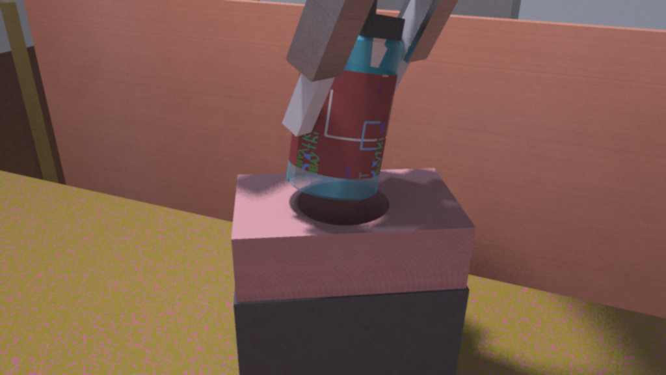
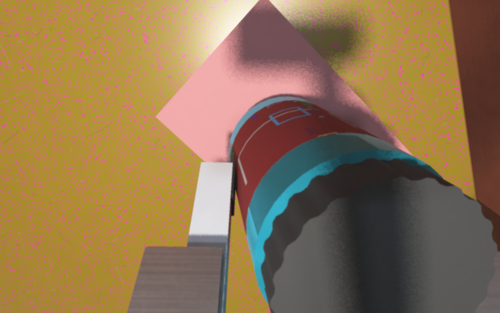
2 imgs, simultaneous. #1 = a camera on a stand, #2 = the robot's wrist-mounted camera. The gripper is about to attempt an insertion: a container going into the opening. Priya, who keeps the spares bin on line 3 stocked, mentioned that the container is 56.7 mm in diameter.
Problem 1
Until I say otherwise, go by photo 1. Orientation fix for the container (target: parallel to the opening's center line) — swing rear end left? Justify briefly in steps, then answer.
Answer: Leading end at (331, 185)
50 mm back along its center line: (343, 106)
If it were straight, that would be at (332, 108)
The difference has a component of 10.6 px right
At about 1.7 px/mm, that's 10.6 / 1.7 = 6.2 mm
Its rear end leans asin(6.2 / 50) = 7° that way, so its leading end points left
Answer: Yes

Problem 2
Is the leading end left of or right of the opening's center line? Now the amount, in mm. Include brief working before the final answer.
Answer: Leading end at (331, 185), opening at (343, 201)
Gap along the axis ≈ 11.9 mm
Pushed straight in, it lands at (331, 202)
Its miss has a component of 12.1 px left
Scale that way ≈ 1.58 px/mm
Offset = 12.1 / 1.58 = 7.7 mm
Answer: Left, 7.7 mm

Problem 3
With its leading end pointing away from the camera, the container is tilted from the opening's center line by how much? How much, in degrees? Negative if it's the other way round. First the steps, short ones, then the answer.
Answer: If it were straight, the container would be seen about 64° from end-on
It's seen about 73° from end-on
Its rear end leans 73 - 64 = 9° away from the camera, so its leading end points toward the camera
Answer: -9
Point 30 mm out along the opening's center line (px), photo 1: (344, 158)
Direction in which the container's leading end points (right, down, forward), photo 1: [-0.15, 0.94, 0.30]
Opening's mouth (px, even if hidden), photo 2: (291, 153)
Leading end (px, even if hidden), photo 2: (282, 150)
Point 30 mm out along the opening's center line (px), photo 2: (295, 173)
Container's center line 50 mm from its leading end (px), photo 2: (312, 190)
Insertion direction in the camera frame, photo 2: [0.06, -0.31, 0.95]
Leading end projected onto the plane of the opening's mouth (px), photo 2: (281, 144)

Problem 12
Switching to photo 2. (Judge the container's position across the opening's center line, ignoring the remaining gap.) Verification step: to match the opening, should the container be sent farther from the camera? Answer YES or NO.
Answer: YES

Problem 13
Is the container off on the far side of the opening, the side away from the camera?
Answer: No

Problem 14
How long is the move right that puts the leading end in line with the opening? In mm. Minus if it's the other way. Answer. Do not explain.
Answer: +4.6

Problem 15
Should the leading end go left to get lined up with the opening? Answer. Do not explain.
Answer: No
